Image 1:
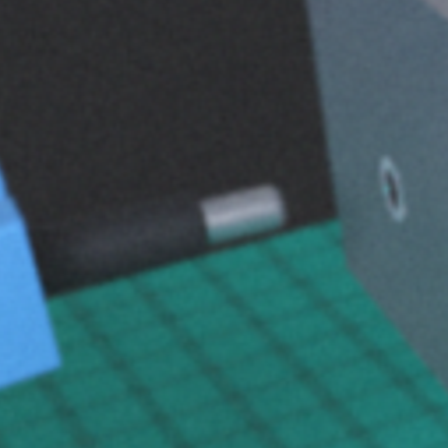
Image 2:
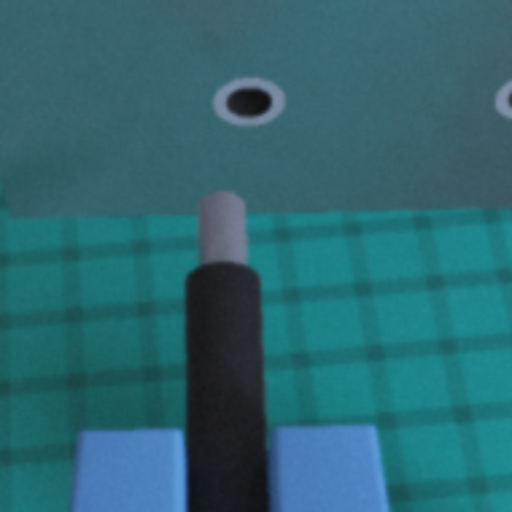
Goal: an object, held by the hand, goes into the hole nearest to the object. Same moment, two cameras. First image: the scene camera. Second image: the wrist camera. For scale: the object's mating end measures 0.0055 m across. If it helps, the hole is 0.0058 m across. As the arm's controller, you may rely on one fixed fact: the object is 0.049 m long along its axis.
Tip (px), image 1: (279, 205)
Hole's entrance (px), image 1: (392, 189)
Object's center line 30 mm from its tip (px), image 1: (50, 259)
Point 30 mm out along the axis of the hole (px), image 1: (168, 242)
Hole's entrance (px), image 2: (249, 102)
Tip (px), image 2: (221, 200)
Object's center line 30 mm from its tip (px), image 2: (226, 437)
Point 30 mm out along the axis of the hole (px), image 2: (256, 316)
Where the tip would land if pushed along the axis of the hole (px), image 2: (219, 102)
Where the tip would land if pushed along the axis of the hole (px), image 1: (384, 180)
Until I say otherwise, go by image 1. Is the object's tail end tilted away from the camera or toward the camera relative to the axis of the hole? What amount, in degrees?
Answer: 0 degrees
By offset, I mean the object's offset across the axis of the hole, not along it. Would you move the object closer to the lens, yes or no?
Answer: Yes
